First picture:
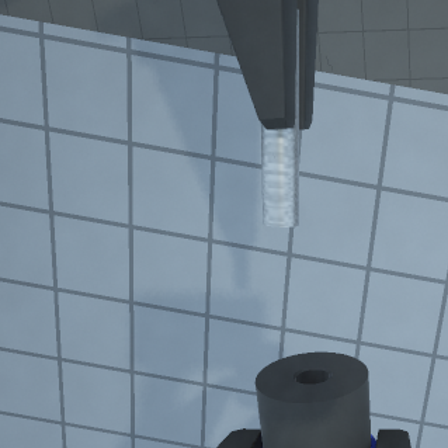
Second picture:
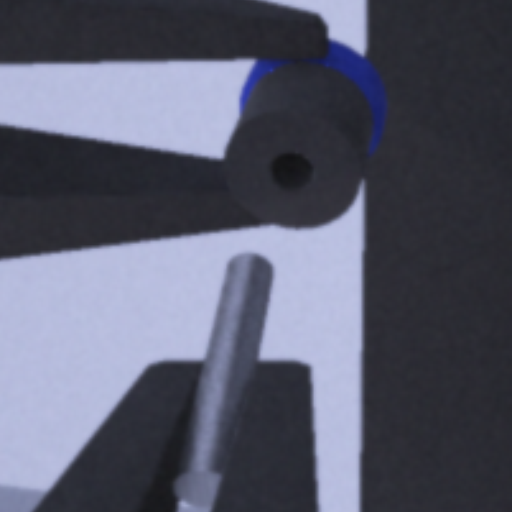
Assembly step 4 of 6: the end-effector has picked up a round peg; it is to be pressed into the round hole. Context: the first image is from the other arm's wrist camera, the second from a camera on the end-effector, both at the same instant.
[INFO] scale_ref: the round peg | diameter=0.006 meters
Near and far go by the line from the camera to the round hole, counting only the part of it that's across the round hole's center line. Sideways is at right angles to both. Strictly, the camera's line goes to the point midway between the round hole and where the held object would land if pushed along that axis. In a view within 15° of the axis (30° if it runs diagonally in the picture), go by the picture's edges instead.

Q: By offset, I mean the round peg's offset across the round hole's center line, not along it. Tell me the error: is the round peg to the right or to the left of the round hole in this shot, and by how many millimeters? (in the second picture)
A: To the left, 1.0 millimeters

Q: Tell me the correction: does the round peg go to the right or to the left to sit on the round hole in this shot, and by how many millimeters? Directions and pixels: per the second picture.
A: To the right, 1.0 millimeters

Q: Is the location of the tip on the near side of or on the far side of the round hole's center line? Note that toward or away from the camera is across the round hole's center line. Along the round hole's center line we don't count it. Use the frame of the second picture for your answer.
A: near side

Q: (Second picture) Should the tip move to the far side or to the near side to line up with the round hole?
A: far side

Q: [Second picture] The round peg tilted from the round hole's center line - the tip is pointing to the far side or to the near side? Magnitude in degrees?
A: near side, 2°

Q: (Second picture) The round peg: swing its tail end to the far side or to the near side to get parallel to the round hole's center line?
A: near side

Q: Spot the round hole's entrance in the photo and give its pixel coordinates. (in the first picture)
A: (312, 375)

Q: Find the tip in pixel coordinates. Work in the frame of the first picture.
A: (281, 224)

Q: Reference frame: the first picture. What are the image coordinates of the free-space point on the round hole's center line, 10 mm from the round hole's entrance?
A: (309, 326)

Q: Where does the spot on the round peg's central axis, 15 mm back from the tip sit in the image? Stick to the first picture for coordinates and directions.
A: (280, 132)

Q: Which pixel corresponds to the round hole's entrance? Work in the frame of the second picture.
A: (292, 172)

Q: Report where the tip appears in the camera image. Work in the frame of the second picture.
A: (250, 270)

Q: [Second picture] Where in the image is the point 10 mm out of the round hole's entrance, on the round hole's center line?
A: (279, 209)

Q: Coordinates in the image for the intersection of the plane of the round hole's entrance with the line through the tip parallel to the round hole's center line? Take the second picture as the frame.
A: (291, 152)

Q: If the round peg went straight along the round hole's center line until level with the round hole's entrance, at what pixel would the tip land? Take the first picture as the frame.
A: (294, 374)

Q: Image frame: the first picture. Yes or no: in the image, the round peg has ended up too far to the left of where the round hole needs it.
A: Yes

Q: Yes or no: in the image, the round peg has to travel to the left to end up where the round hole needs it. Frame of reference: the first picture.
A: No

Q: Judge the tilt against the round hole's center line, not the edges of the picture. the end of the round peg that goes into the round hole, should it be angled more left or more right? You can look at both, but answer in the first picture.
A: right

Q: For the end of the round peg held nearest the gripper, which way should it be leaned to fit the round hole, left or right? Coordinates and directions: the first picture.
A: left
